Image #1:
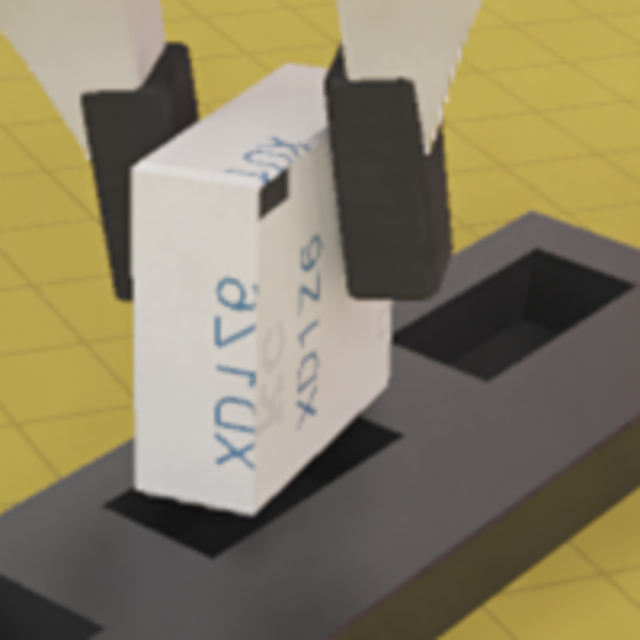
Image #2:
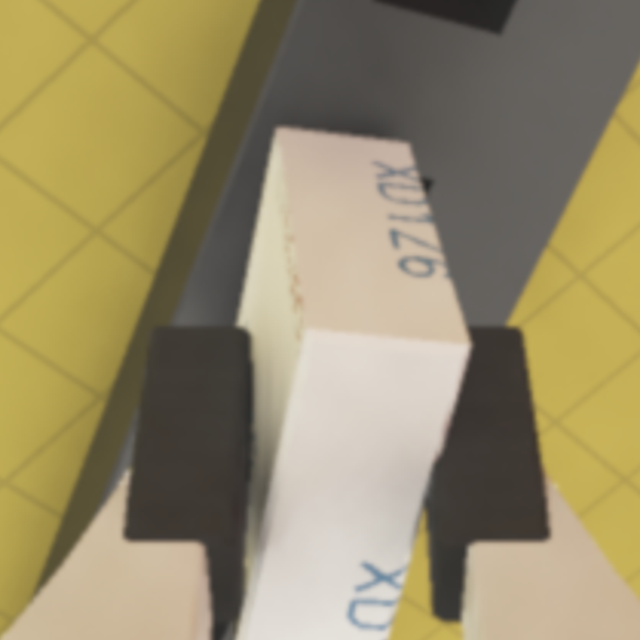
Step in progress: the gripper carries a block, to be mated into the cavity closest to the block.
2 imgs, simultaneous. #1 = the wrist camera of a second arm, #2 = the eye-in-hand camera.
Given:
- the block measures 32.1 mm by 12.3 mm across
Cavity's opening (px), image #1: [257, 469]
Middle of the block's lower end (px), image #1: [266, 440]
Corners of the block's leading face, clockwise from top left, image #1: [144, 492], [280, 372], [379, 391], [250, 515]
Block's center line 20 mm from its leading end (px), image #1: [269, 249]
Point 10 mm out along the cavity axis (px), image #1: [270, 379]
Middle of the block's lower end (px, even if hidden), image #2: [310, 277]
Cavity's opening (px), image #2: [311, 305]
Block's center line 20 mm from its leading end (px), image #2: [330, 407]
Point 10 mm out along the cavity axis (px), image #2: [333, 369]
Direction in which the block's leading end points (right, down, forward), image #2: [-0.10, -0.46, 0.88]
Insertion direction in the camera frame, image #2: [-0.22, -0.49, 0.84]
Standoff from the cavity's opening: 1 mm
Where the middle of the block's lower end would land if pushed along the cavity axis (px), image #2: [307, 271]
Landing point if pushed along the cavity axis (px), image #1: [264, 449]

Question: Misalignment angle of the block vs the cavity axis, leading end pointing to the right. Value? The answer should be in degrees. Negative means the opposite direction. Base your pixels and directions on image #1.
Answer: 6

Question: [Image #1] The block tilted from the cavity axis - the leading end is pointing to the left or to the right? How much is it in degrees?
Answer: 6° right

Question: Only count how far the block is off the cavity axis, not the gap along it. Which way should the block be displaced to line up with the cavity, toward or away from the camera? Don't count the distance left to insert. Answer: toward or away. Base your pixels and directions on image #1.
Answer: toward

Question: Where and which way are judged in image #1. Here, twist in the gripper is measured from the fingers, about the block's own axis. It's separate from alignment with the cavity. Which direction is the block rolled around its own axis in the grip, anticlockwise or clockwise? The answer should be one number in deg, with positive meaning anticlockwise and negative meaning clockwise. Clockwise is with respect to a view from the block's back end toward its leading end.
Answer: -11

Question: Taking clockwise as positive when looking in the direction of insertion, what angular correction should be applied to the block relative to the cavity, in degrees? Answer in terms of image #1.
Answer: 10°

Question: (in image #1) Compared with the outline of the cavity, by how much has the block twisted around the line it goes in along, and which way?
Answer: Anticlockwise, 10°.

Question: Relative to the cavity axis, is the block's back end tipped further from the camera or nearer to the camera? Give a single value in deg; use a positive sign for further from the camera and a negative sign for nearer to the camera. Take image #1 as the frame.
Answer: 4

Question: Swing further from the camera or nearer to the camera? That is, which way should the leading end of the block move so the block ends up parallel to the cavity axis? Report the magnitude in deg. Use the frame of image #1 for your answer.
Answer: 4° further

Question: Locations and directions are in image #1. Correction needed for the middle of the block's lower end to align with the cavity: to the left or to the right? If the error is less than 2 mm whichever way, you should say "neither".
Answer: neither

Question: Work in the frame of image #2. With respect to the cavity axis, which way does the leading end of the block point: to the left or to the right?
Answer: Right

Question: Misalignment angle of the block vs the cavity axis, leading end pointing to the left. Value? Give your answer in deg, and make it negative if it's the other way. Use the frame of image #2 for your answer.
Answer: -6
